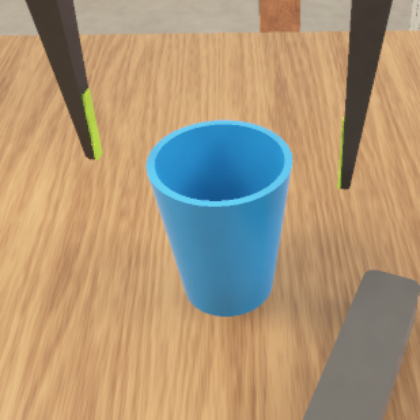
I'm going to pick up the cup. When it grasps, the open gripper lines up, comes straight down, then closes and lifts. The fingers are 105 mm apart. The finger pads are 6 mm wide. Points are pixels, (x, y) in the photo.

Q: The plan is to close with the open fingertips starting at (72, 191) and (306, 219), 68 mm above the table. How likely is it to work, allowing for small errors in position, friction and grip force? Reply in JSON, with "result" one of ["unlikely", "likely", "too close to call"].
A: {"result": "too close to call"}
